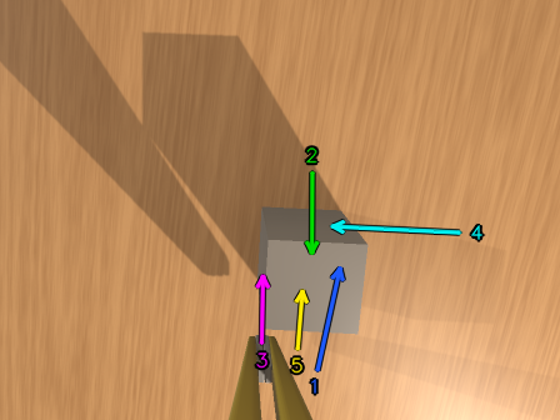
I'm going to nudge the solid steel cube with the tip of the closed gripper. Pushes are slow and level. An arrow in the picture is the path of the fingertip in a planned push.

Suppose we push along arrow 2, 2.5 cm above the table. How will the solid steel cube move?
It slides along with almost no turn.
